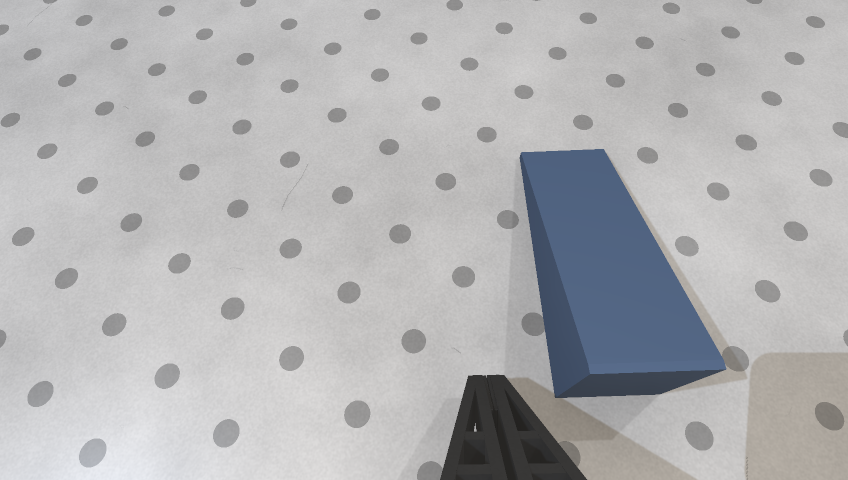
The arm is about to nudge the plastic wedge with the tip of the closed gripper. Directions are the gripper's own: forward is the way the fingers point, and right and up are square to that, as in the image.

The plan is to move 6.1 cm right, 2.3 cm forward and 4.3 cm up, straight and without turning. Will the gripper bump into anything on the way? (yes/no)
yes
